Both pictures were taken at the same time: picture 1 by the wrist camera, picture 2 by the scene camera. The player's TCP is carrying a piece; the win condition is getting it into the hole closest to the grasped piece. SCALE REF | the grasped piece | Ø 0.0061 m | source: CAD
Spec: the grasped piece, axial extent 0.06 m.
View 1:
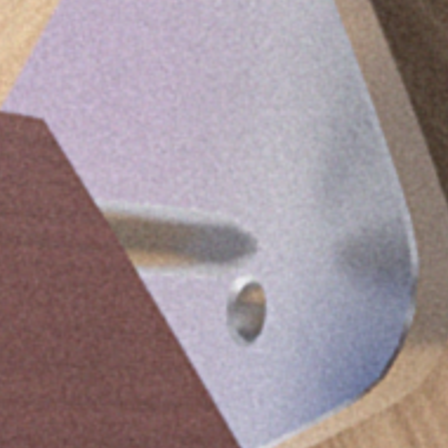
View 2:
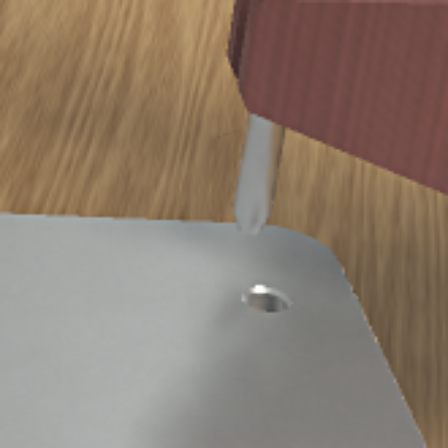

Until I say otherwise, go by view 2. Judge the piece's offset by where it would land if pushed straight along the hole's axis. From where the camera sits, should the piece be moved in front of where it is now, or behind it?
in front

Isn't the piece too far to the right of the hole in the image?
No
